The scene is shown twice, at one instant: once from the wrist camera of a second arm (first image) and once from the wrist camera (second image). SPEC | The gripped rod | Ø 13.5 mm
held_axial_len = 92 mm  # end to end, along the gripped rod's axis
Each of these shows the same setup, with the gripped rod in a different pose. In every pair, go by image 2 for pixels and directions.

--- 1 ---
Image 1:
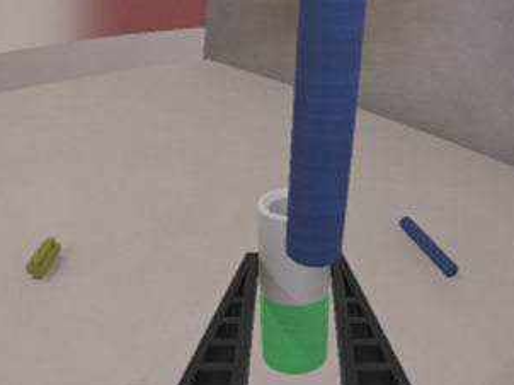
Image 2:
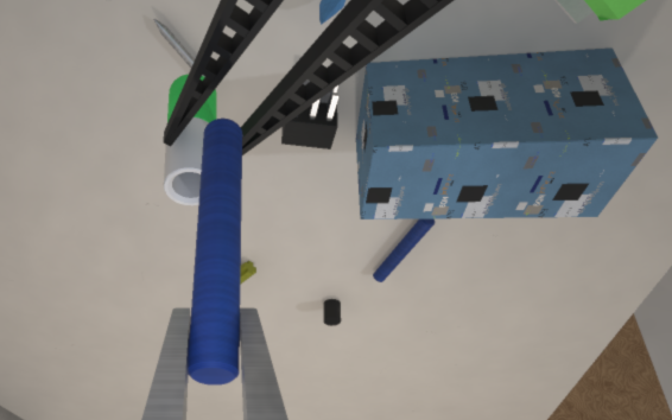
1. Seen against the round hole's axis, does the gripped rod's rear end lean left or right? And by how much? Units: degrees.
Left, 2 degrees

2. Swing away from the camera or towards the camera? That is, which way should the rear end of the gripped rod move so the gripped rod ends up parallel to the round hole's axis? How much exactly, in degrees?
Away, 3 degrees

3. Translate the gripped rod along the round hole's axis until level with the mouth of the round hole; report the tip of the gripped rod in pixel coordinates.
[223, 131]

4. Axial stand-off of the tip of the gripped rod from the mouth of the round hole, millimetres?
0.5 mm

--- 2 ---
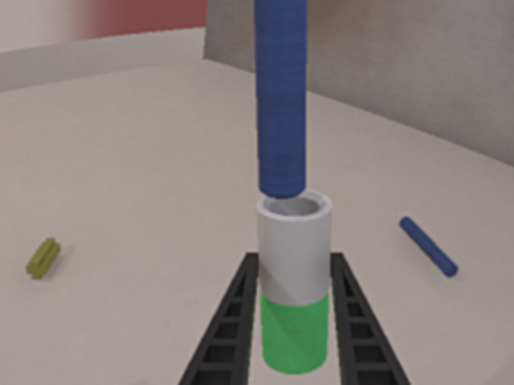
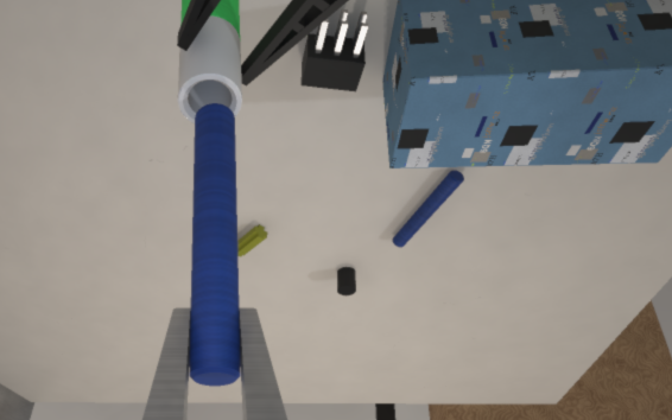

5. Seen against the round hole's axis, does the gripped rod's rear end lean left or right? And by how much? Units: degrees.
0 degrees

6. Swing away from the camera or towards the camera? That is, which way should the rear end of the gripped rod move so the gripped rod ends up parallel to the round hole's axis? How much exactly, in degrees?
0 degrees

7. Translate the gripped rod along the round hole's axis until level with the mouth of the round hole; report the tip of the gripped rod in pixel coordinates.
[214, 111]

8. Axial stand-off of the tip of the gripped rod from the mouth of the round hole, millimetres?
2.7 mm

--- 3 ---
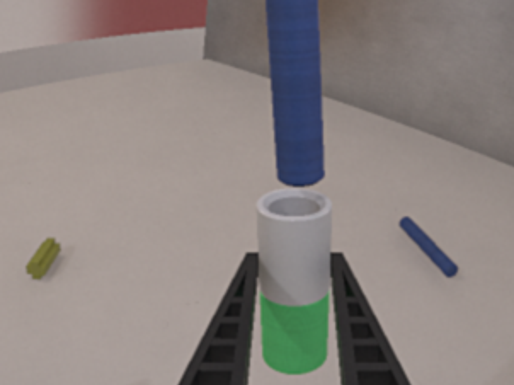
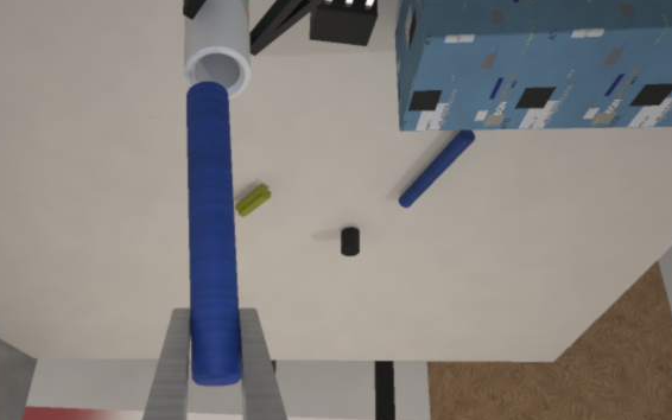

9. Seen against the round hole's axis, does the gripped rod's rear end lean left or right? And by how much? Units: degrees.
Right, 2 degrees

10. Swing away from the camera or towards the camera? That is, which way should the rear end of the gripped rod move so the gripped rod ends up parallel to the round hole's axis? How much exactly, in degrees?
Towards, 2 degrees

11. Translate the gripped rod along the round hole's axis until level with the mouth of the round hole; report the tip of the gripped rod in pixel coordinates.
[207, 80]

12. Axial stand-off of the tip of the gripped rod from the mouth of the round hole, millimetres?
5.8 mm

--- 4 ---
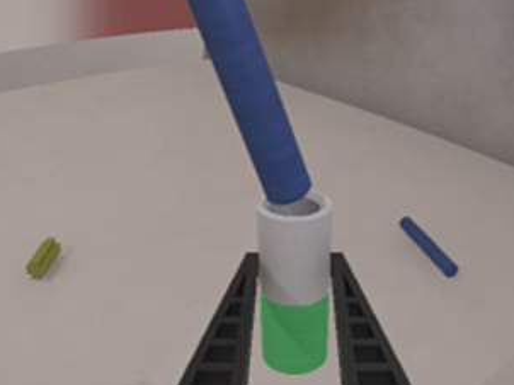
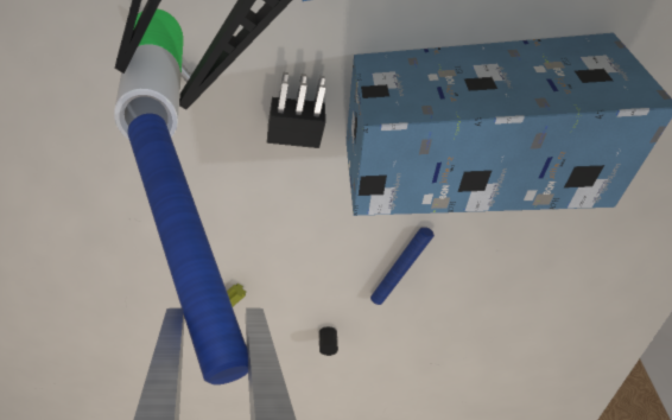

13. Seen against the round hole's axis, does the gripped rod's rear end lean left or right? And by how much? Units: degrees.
Right, 18 degrees

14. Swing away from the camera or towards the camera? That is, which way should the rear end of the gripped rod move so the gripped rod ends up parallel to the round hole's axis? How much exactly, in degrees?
Towards, 4 degrees

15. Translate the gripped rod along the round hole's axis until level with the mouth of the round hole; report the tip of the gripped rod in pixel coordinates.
[146, 124]

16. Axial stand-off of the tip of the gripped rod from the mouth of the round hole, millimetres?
1.9 mm

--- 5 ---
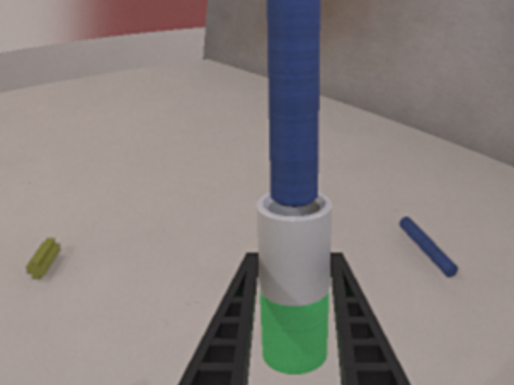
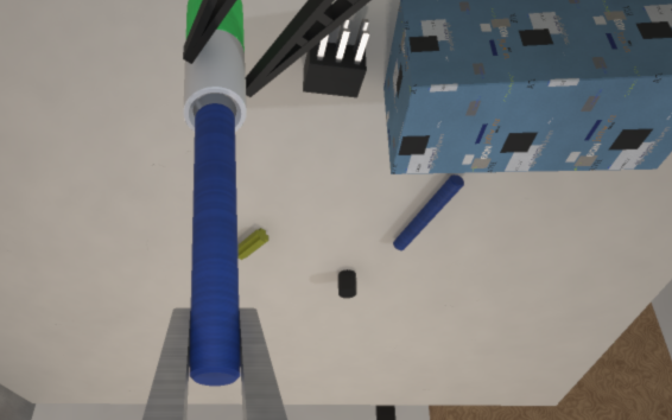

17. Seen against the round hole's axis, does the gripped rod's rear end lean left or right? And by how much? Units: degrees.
0 degrees

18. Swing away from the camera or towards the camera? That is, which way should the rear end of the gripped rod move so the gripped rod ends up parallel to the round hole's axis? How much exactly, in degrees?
0 degrees

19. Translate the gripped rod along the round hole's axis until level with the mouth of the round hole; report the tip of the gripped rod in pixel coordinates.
[214, 114]

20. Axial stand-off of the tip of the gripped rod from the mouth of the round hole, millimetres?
1.2 mm
